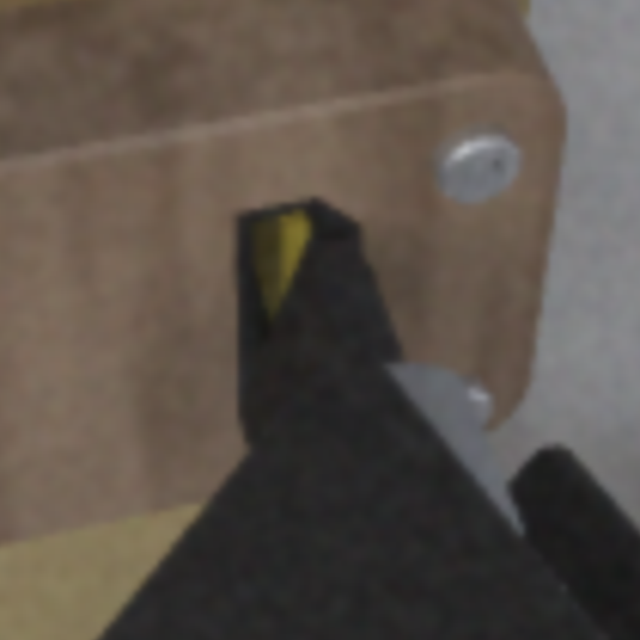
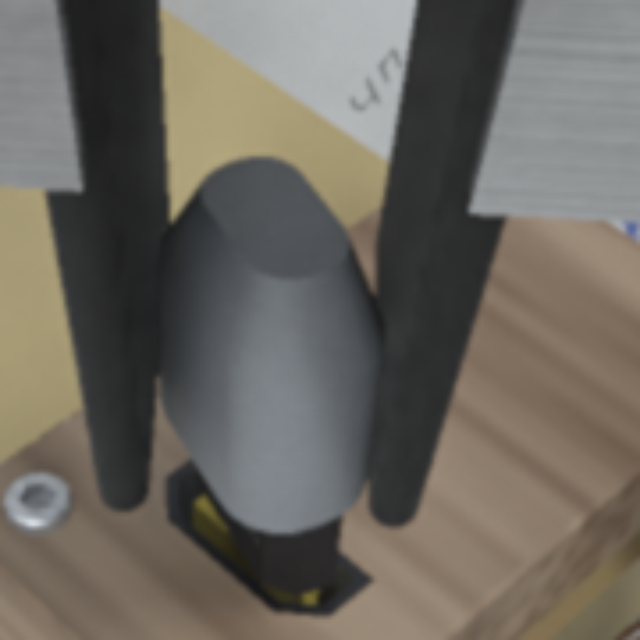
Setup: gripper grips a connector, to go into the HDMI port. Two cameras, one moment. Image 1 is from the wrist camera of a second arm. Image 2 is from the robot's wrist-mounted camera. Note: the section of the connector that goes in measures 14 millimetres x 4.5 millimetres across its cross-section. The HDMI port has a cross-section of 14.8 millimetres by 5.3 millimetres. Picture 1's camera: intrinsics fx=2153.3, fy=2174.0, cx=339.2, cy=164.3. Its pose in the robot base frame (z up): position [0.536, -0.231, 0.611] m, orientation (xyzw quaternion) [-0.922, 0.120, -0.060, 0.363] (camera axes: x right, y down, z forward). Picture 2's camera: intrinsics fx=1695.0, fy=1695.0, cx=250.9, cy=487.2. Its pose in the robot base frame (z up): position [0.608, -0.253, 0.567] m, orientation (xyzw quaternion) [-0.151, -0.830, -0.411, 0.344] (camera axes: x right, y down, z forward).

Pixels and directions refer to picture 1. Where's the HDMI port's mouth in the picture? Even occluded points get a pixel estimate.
(298, 301)
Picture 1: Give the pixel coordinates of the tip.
(306, 326)
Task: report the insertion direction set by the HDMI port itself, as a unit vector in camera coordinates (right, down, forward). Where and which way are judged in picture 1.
[-0.26, -0.71, 0.66]
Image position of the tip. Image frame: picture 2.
(256, 522)
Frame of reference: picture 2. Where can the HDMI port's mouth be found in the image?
(255, 537)
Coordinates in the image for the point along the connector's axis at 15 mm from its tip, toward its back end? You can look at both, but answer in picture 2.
(265, 378)
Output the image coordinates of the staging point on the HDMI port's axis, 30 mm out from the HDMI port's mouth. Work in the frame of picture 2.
(273, 221)
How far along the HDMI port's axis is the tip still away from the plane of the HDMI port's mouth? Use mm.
1.8 mm
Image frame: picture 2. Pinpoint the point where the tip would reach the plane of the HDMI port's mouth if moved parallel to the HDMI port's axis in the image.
(255, 537)
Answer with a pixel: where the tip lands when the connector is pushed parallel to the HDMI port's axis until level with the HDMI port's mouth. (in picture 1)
(298, 301)
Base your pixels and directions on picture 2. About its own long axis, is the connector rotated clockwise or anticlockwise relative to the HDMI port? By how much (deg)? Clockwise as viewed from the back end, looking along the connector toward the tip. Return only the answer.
Clockwise, 16°
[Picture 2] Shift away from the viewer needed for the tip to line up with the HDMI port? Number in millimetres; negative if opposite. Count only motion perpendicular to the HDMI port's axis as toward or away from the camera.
0.0
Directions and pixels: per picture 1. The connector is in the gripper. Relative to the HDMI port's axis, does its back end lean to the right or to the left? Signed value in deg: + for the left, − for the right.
0
